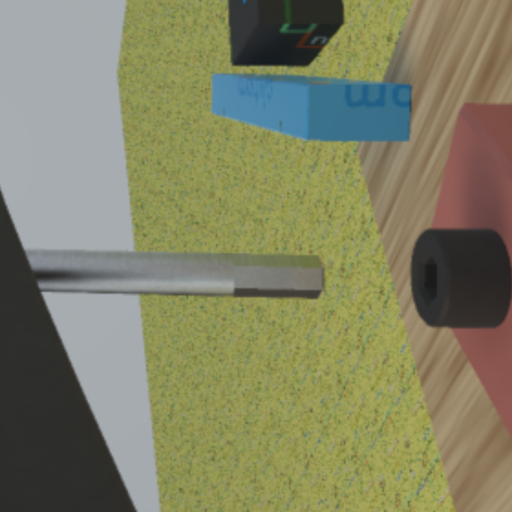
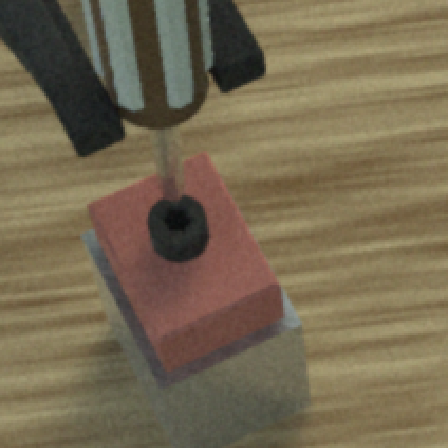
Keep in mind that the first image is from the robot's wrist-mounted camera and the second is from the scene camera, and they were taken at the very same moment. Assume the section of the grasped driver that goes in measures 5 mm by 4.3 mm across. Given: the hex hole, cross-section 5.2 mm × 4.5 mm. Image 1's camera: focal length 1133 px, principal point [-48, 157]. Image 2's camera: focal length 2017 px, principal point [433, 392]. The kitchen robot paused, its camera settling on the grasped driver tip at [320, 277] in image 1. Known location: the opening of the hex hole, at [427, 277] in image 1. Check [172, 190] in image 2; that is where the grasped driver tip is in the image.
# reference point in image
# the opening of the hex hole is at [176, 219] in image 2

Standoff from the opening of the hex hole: 11.8 mm
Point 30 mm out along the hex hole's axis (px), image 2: [158, 138]
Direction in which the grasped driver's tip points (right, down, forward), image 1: [1.00, 0.02, -0.09]
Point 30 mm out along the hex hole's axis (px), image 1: [160, 275]
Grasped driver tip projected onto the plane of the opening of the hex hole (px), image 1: [425, 278]
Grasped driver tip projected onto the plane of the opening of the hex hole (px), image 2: [179, 220]
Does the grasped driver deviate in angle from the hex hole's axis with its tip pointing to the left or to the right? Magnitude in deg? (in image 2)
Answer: 2° left
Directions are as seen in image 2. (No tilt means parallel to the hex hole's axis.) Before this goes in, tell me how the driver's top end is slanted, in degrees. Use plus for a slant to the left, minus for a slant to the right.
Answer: -2°
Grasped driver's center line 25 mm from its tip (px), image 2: [163, 124]
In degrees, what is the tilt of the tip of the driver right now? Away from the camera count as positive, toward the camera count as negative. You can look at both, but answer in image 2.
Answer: +3°
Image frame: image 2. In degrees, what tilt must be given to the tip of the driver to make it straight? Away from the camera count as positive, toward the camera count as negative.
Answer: -3°
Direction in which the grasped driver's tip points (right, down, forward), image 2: [-0.06, 0.35, 0.94]
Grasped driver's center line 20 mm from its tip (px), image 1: [142, 272]
